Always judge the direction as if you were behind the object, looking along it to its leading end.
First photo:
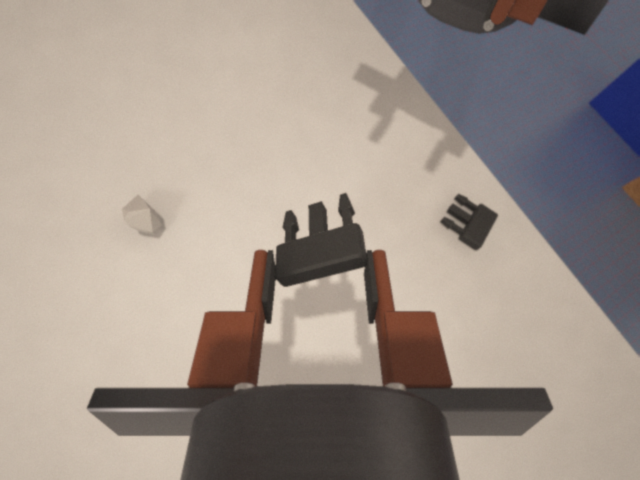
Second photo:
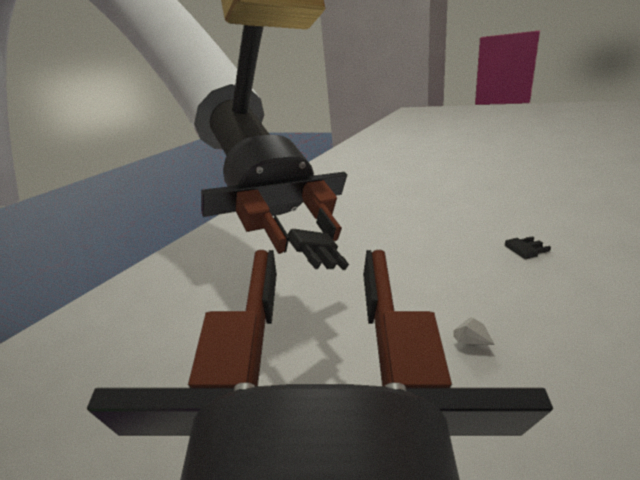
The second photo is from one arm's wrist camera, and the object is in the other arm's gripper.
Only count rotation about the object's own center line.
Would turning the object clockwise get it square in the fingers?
Yes
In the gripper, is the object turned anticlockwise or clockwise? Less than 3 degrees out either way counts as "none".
Anticlockwise
